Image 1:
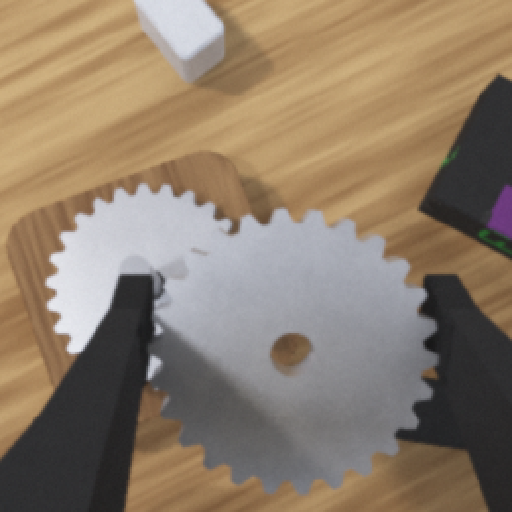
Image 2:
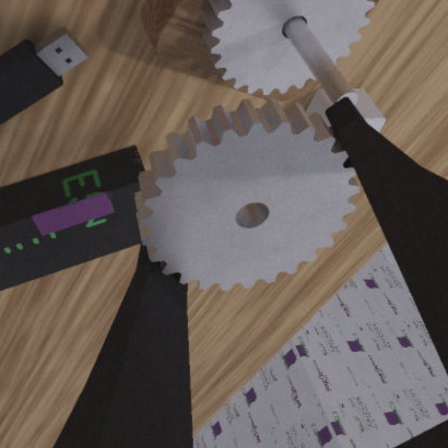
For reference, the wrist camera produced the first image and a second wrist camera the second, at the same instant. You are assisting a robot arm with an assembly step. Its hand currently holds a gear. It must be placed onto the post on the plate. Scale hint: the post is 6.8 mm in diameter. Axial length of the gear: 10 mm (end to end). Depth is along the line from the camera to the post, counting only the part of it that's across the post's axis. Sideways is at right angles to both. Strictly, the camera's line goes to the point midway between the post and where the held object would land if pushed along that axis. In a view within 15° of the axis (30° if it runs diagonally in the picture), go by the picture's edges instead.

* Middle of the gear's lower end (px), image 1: (289, 345)
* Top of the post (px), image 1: (134, 270)
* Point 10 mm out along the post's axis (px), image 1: (129, 264)
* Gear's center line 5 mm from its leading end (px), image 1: (290, 350)
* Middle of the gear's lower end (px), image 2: (242, 189)
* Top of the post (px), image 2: (346, 102)
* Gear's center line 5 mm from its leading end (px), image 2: (247, 202)
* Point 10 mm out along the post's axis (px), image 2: (363, 126)
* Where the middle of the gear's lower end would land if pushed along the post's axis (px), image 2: (220, 145)
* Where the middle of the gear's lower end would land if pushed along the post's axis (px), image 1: (284, 347)
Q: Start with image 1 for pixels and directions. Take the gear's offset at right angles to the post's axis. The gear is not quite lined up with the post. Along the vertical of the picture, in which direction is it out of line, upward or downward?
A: Downward
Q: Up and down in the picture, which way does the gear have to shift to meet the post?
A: Up
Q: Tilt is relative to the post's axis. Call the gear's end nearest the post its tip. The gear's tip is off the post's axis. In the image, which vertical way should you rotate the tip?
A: Down
